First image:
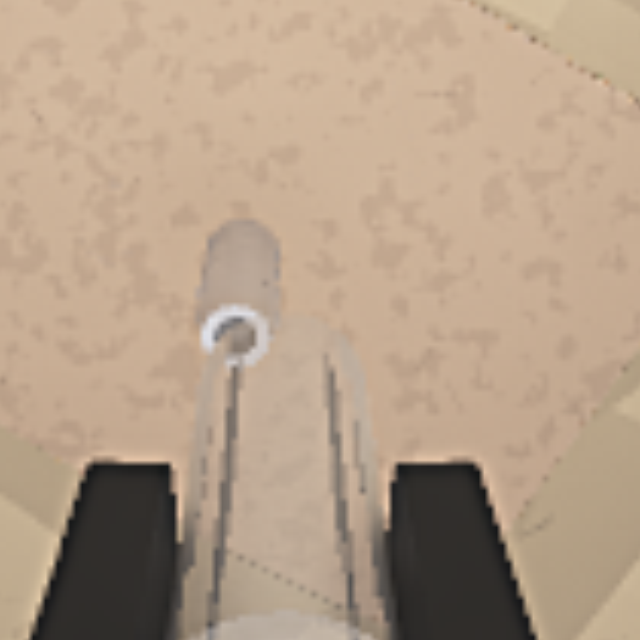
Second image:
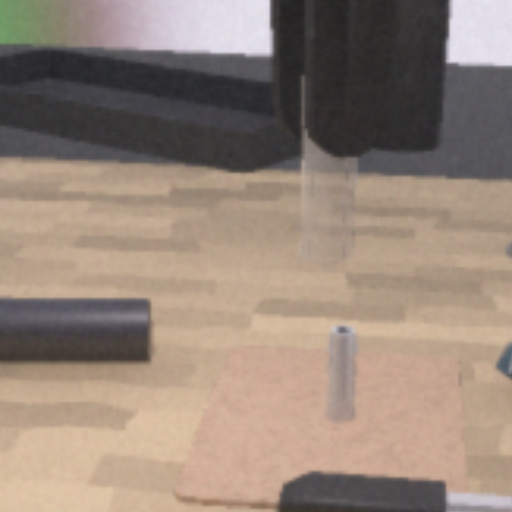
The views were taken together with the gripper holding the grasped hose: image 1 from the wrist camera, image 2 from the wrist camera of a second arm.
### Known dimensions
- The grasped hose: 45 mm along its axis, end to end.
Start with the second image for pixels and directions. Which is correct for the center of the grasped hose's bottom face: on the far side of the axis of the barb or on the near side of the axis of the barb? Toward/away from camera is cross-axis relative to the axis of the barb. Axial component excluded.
Far side

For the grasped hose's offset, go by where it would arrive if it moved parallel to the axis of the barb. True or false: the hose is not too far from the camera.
False

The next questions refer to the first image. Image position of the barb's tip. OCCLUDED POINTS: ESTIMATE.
(235, 337)

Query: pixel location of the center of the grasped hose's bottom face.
(282, 386)

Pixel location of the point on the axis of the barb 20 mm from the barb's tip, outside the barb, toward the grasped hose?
(228, 427)

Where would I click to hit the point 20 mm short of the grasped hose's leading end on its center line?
(282, 500)

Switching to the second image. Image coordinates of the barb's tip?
(343, 330)

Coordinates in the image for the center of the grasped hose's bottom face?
(326, 256)

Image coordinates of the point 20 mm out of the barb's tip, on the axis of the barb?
(346, 256)

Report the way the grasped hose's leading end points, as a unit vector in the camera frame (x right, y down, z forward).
[-0.03, 0.88, 0.48]

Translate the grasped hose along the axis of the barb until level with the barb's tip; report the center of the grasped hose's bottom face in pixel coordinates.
(324, 326)

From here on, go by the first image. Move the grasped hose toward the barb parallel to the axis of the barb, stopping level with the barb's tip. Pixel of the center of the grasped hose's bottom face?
(282, 305)
